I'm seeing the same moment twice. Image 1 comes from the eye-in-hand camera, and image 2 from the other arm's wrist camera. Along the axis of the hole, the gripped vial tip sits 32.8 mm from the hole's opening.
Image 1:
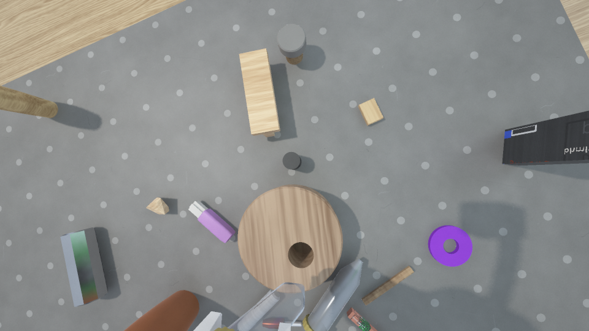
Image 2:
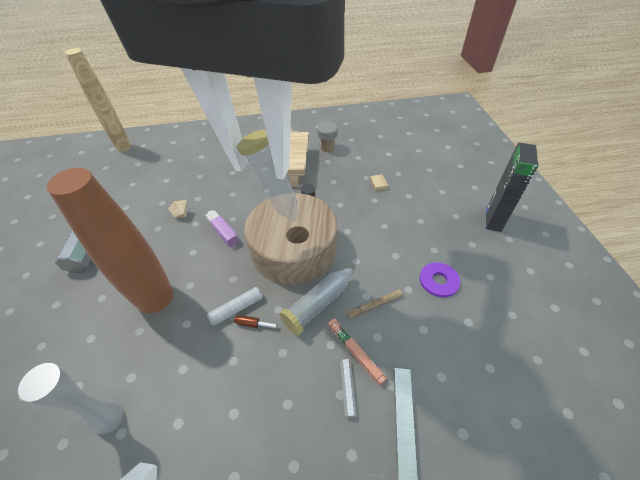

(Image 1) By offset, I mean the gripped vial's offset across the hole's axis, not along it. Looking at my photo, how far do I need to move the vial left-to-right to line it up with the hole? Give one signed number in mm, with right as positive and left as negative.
-3.8 mm

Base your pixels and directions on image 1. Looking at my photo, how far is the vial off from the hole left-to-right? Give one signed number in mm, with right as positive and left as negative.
+3.8 mm

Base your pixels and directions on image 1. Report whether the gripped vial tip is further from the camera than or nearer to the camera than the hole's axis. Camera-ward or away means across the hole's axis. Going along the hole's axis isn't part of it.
Further

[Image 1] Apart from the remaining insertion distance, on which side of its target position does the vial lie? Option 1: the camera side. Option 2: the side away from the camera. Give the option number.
2

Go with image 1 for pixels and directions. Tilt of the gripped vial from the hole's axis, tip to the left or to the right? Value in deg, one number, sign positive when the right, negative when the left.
20

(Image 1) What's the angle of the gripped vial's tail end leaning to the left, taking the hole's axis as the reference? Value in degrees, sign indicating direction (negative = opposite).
20
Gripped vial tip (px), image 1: [301, 287]
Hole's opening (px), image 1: [300, 255]
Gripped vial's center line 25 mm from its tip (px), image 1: [285, 303]
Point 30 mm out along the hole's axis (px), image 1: [298, 270]
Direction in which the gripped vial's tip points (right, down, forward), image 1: [0.42, 0.09, 0.90]
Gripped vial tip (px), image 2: [294, 220]
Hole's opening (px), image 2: [297, 234]
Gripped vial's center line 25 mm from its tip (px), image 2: [283, 198]
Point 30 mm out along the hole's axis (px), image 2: [295, 213]
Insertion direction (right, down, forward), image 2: [0.02, 0.64, 0.77]
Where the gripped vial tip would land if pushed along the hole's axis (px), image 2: [297, 243]
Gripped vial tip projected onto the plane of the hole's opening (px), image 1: [303, 268]
